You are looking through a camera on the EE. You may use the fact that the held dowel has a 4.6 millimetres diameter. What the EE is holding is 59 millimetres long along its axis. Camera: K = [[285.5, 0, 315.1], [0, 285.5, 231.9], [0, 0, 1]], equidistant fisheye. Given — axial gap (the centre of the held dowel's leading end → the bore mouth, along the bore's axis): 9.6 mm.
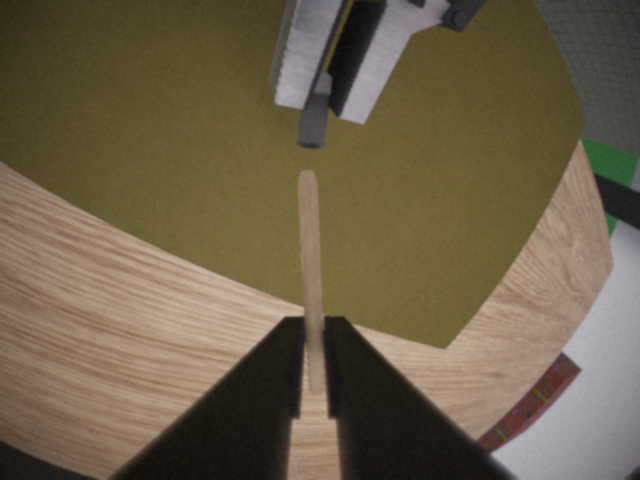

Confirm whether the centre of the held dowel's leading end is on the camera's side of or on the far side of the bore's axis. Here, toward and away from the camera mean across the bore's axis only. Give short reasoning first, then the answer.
Tip at (307, 171), bore at (310, 145)
Gap along the axis ≈ 9.6 mm
Pushed straight in, it lands at (311, 133)
Its miss has a component of 12.5 px towards the camera
Scale that way ≈ 0.93 px/mm
Offset = 12.5 / 0.93 = 13.4 mm
So: Camera's side
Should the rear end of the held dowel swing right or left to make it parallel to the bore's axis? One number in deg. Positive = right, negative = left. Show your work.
Tip at (307, 171)
50 mm back along its center line: (315, 363)
If it were straight, that would be at (288, 362)
The difference has a component of 27.6 px right
At about 3.73 px/mm, that's 27.6 / 3.73 = 7.4 mm
Its rear end leans asin(7.4 / 50) = 9° that way, so its tip points left
So: -9
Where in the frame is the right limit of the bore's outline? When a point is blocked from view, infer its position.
(319, 146)
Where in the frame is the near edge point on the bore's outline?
(310, 143)
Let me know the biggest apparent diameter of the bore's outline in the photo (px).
19 px
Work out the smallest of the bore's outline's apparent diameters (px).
4 px
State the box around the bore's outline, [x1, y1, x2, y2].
[300, 143, 319, 148]
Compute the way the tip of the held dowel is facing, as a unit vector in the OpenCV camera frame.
[-0.04, -1.00, -0.07]
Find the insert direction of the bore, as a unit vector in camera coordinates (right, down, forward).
[0.11, -0.99, -0.06]
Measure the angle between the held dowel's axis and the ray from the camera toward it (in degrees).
82 degrees
